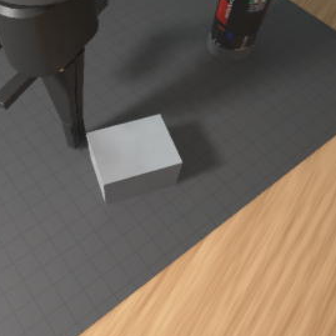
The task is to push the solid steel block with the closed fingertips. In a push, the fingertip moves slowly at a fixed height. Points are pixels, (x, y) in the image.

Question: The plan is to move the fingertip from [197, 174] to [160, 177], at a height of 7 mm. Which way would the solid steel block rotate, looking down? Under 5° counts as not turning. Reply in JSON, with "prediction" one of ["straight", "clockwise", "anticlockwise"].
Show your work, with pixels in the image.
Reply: In the image, it goes mostly left.
The center of mass is at [132, 160]. Projected to the push's height, it's at [132, 167].
The push's line passes below the center of mass.
Pushing left, below the center of mass, turns it clockwise.
Answer: {"prediction": "clockwise"}
